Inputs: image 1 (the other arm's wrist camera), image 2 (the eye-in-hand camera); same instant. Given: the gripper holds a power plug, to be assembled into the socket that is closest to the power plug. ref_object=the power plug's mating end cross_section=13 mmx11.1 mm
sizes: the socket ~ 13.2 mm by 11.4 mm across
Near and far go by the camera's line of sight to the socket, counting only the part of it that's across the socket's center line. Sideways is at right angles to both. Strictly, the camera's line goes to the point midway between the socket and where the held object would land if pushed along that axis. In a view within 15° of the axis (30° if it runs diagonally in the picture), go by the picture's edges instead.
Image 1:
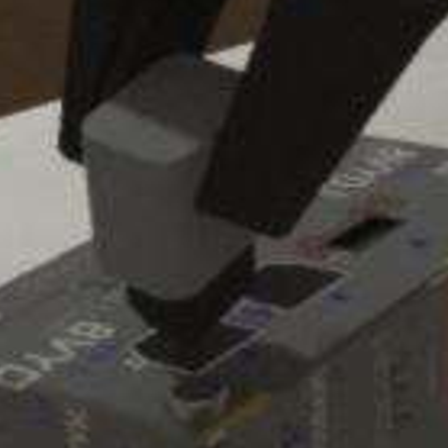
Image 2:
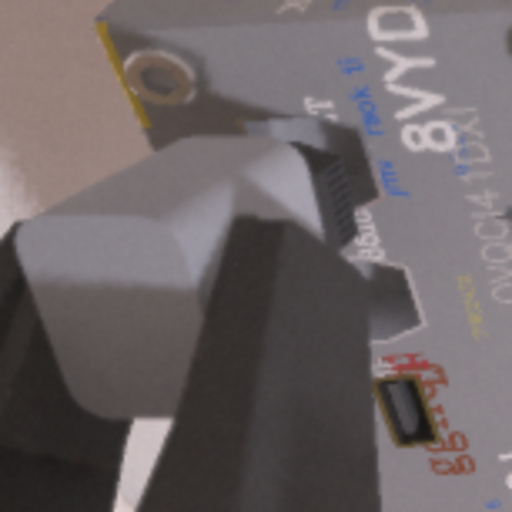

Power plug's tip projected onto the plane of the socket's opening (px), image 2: [316, 167]
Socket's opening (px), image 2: [316, 168]
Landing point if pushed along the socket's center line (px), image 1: [190, 342]
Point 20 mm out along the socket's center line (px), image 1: [179, 187]
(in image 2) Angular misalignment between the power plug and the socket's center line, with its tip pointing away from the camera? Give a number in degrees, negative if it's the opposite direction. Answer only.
+4
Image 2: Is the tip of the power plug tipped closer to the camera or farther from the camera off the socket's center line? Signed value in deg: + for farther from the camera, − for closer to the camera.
+4
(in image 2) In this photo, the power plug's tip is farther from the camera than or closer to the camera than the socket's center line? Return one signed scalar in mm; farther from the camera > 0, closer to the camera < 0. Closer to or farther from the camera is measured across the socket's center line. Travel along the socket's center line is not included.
0.0
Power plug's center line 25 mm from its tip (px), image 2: [146, 305]
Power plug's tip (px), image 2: [302, 195]
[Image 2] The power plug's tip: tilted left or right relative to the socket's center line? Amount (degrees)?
Right, 16°
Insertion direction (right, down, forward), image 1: [0.05, 0.92, 0.38]
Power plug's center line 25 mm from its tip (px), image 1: [175, 127]
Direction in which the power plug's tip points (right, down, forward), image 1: [0.03, 0.78, 0.63]
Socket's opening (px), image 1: [190, 342]
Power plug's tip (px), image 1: [187, 300]
